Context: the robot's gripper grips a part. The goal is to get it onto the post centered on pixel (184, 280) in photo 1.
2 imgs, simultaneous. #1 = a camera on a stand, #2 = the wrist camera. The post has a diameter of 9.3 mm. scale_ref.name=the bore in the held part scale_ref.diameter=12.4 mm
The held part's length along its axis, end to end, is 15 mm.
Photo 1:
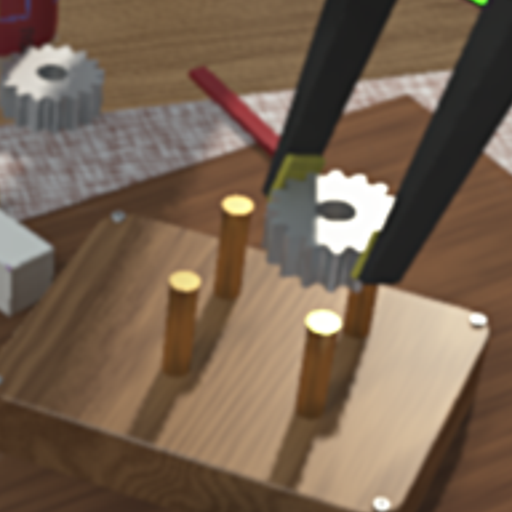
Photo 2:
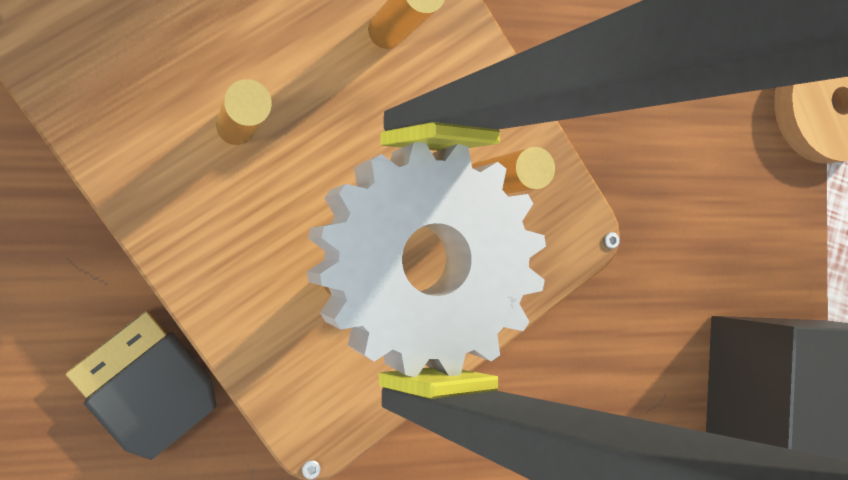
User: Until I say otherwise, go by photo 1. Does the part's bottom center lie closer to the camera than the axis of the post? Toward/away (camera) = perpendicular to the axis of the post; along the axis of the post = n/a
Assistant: yes
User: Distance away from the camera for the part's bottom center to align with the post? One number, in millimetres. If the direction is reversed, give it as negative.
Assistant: +6
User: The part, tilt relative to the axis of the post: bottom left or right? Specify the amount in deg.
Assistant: 0 degrees
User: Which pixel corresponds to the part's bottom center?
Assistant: (329, 251)
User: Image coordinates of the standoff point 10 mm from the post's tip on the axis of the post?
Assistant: (187, 254)
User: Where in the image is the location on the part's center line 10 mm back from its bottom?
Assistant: (334, 223)
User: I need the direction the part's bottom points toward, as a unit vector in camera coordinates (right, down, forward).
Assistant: [0.01, 0.72, 0.69]
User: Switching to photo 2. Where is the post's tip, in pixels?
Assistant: (248, 102)
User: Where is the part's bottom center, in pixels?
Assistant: (414, 258)
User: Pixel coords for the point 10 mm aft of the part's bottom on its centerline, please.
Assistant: (429, 259)
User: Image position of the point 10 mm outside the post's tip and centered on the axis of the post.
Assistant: (252, 94)
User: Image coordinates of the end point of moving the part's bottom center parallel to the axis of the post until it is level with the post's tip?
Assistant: (387, 256)
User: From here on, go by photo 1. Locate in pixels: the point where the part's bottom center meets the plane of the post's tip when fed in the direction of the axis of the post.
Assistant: (320, 308)
